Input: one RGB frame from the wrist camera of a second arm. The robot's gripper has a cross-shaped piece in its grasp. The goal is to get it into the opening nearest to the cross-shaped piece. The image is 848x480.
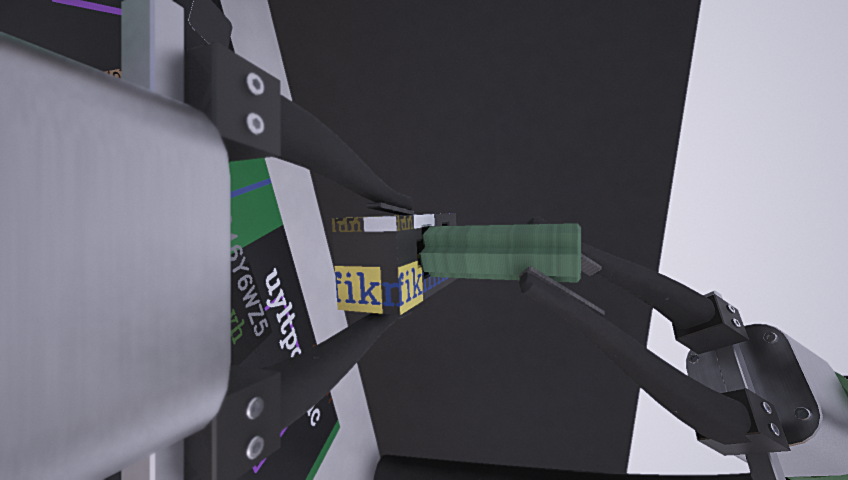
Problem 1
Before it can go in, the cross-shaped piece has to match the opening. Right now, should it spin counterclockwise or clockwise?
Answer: clockwise
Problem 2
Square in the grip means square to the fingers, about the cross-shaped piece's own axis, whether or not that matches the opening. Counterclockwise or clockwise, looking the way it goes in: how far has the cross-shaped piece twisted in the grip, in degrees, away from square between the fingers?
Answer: clockwise, 19 degrees
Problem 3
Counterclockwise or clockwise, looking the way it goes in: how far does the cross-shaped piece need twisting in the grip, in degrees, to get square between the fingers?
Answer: counterclockwise, 19 degrees
